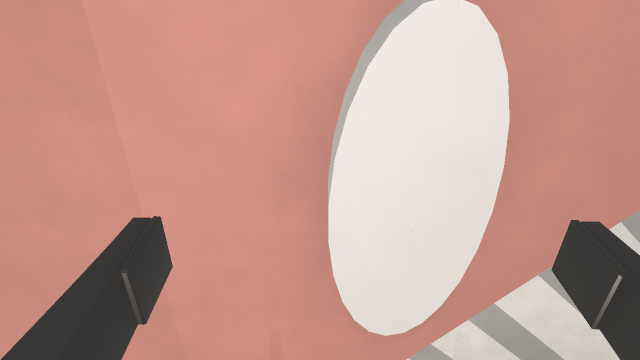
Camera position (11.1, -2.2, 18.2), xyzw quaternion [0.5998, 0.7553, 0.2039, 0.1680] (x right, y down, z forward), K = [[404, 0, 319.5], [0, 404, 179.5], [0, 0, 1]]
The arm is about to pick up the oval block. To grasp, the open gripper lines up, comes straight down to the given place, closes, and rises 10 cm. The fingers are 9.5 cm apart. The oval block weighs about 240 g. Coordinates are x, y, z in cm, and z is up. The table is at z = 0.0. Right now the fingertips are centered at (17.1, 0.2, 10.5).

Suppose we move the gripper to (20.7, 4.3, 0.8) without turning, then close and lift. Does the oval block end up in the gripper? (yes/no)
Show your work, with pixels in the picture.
Open fingertips: (311, 187) and (500, 188)
Their height above the table: 0.8 cm
Way in: clear.
The fingers overlap it by 1.7 cm from their tips.
Width at the pads: 7.6 cm
Once gripped, the pads press on it head-on.
Weight: about 240 g
Center of mass: (406, 192), 0.0 cm horizontally from the middle of where it's gripped
The pads can hold that.
Answer: yes

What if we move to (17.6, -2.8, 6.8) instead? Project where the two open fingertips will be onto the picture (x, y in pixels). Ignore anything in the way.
(112, 164) and (408, 166)

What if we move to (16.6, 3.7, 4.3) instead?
(317, 142) and (569, 144)

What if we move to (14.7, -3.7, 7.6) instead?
(58, 75) and (417, 77)

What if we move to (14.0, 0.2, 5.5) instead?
(225, 62) and (530, 64)

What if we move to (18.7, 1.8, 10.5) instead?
(227, 300) and (582, 303)

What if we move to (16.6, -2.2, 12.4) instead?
(12, 265) and (511, 269)

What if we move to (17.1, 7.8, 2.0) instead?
(405, 150) and (620, 151)

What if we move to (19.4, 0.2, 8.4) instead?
(187, 254) and (487, 256)
